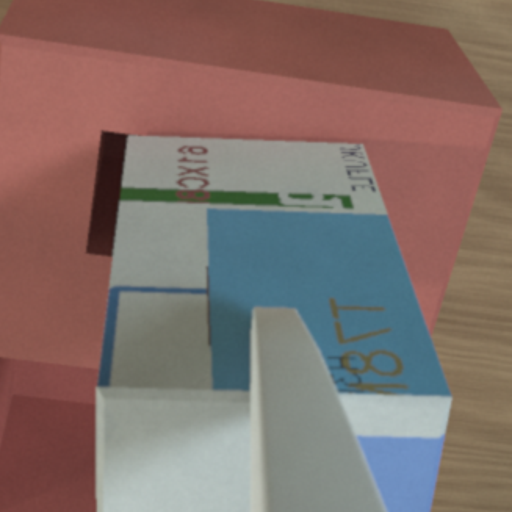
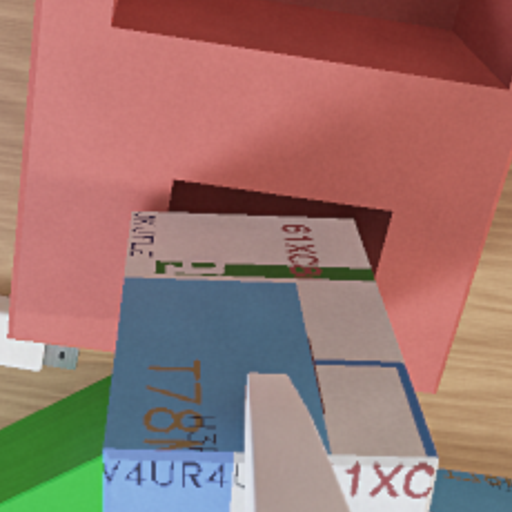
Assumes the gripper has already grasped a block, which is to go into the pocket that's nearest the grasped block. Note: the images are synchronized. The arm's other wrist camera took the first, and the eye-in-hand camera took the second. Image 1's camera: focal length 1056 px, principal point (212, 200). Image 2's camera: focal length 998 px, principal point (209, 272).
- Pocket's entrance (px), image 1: (206, 209)
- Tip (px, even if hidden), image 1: (241, 200)
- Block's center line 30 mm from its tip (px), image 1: (249, 282)
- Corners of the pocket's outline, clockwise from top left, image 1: (101, 130), (332, 162), (304, 282), (85, 253)
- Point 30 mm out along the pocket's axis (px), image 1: (209, 291)
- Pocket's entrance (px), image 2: (271, 255)
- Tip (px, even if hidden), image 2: (238, 272)
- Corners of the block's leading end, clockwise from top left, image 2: (136, 213), (347, 221), (334, 327), (135, 320)
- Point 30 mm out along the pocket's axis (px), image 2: (283, 331)
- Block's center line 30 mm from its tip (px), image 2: (246, 350)
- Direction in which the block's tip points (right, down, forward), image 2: [-0.02, -0.46, 0.89]
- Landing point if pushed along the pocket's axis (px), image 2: (238, 268)
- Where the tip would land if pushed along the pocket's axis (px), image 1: (241, 196)
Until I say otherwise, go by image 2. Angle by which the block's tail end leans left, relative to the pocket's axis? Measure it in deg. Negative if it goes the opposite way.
0.0
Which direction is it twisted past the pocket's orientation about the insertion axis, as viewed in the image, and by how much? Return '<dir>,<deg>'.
counterclockwise,6.5
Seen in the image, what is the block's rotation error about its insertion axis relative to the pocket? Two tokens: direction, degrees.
anticlockwise 6.5
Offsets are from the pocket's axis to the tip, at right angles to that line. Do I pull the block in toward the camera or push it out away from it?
Pull it in toward the camera, 1.8 mm.
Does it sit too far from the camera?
Yes.
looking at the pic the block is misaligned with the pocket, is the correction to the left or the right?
to the right
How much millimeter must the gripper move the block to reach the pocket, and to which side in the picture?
7.0 mm to the right
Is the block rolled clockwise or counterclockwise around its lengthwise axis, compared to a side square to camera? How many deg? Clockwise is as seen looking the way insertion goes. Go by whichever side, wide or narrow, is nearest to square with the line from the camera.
Clockwise, 8.7 degrees
